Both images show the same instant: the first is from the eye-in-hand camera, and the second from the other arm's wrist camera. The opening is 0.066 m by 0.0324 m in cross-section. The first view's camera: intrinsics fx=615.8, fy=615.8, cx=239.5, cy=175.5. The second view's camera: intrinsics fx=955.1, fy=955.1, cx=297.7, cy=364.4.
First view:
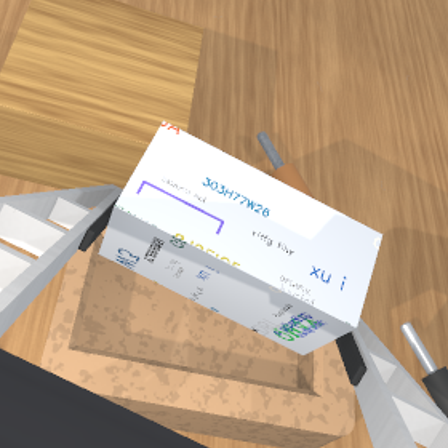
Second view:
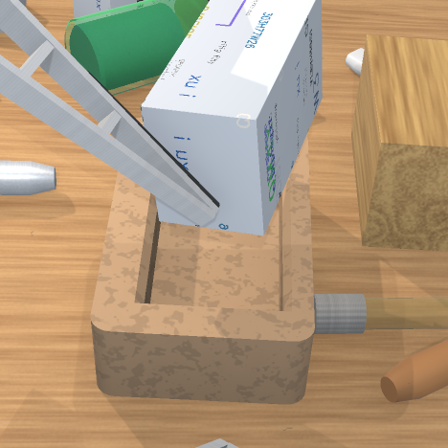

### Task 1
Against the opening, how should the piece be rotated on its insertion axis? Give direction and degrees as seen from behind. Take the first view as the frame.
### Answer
Anticlockwise 15°
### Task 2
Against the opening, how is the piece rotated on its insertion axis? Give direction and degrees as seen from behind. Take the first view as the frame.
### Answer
Clockwise 15°
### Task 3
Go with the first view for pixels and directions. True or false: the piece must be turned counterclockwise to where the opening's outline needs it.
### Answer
True
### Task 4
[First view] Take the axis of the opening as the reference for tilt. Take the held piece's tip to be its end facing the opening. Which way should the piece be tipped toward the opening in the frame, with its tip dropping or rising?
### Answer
dropping
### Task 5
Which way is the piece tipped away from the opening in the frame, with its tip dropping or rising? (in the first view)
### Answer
rising
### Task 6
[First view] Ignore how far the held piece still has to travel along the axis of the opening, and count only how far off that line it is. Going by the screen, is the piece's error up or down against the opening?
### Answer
The error is up on the screen.
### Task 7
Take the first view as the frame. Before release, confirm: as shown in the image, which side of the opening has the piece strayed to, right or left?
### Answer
Left
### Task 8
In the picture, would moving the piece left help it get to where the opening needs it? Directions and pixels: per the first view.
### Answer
No
